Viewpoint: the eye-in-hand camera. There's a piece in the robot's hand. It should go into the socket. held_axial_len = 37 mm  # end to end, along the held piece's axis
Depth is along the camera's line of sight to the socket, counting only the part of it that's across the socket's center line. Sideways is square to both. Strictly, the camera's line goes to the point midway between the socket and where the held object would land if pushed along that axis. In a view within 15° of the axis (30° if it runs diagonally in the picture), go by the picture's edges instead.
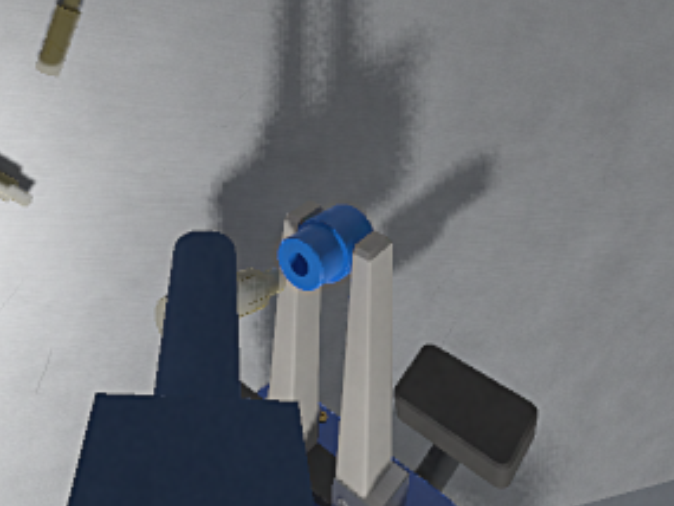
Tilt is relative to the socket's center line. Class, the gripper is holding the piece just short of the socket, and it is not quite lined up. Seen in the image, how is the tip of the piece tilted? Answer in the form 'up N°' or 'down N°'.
down 7°
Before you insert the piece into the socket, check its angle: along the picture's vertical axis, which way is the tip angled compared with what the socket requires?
Down
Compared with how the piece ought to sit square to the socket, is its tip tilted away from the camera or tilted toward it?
Away from the camera
